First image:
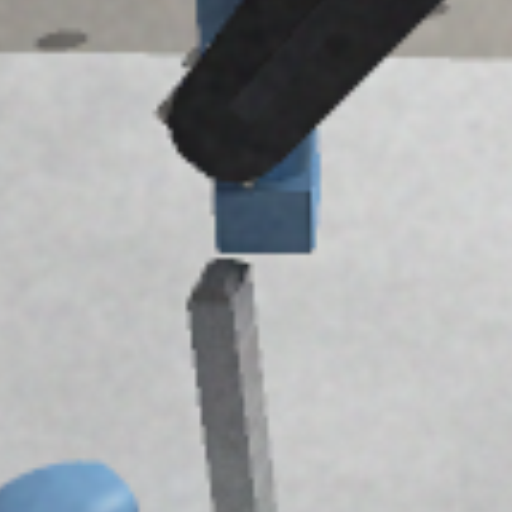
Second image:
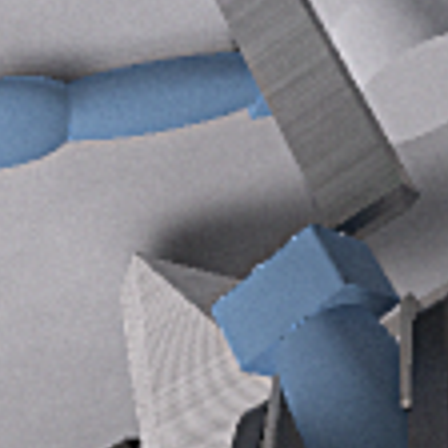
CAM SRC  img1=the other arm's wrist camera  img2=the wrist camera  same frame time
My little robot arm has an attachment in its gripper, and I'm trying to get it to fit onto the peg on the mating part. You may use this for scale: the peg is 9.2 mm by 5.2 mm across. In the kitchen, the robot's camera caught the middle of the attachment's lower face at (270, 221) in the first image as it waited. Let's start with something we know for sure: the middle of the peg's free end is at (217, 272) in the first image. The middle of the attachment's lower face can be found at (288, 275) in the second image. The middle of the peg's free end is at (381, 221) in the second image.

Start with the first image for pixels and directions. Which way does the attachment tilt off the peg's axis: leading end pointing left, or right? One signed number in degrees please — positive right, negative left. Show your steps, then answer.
Leading end at (270, 221)
10 mm back along its center line: (265, 145)
If it were straight, that would be at (262, 142)
The difference has a component of 3.3 px right
At about 8.84 px/mm, that's 3.3 / 8.84 = 0.4 mm
Its back end leans asin(0.4 / 10) = 2° that way, so its leading end points left
Answer: -2
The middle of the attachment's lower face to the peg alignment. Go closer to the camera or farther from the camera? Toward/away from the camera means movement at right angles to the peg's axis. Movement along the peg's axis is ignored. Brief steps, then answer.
The first image: leading end at (270, 221), peg at (217, 272)
The second image: leading end at (288, 275), peg at (381, 221)
Let g be the gap along the axis, d the offset away from the first image's camera, and s the offset to the right in the first image
s ≈ 6.5 mm
In the first image it looks 5.2 mm out along the axis: 0.89 g + 0.46 d - 0.01 s = 5.2
In the second image it looks -11.2 mm across the axis (right is positive): -0.88 d - 0.47 s = -11.2
Solving: g = 1.1 mm, d = 9.3 mm
Answer: closer
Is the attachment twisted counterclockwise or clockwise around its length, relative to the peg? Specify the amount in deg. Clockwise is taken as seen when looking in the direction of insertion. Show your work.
Across its leading end, its midline runs from (222, 221) to (317, 221)
Matched to the peg, that would run from (223, 218) to (317, 224)
So it's rolled about 7° counterclockwise
Answer: counterclockwise, 7°
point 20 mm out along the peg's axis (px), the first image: (199, 107)
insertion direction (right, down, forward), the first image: [0.08, 0.90, 0.42]
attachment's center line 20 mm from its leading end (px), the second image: (375, 428)
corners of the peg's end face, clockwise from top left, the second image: (351, 235), (402, 201), (411, 208), (360, 241)
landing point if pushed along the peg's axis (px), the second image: (284, 266)
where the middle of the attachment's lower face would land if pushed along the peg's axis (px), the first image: (270, 230)
